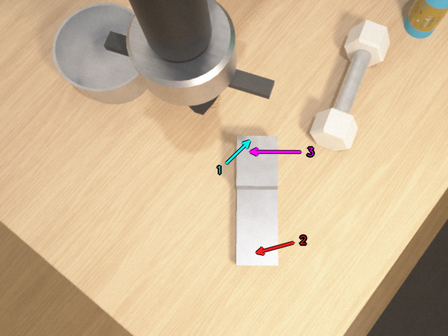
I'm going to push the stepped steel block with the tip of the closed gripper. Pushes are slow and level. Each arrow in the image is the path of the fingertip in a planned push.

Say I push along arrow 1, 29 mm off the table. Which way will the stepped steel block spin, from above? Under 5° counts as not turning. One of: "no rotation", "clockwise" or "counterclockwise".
clockwise
